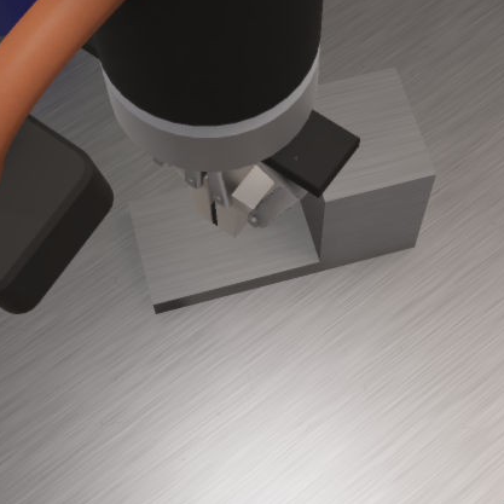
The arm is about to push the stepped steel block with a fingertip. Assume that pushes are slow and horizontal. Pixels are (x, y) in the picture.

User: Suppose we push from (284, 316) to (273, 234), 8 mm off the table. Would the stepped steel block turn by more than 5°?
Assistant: Yes
